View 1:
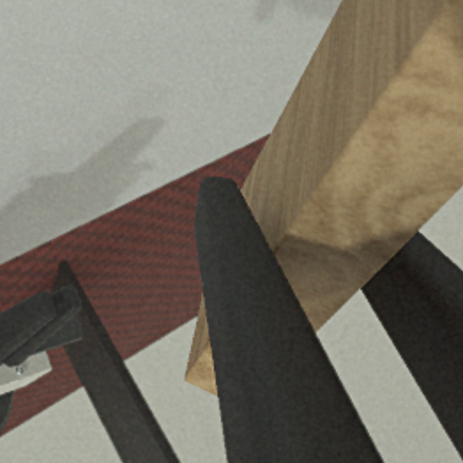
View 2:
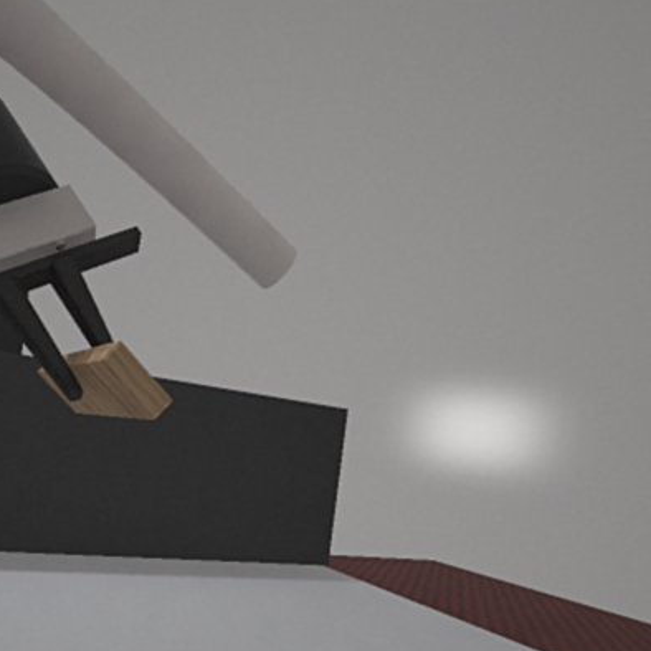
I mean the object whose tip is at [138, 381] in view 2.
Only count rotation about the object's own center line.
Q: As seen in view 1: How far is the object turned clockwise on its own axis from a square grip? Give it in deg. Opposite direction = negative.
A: 20

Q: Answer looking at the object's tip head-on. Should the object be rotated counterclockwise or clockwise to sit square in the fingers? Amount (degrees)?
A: clockwise, 20°

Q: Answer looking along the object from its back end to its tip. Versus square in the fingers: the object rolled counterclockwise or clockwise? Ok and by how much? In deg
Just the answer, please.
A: clockwise, 20°
